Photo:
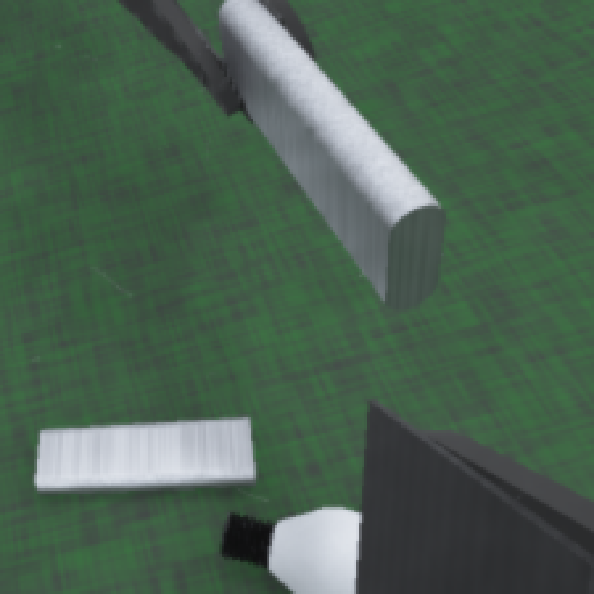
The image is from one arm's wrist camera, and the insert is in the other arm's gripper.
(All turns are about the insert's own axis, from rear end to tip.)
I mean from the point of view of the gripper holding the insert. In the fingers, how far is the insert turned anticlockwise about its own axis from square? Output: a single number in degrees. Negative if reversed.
16
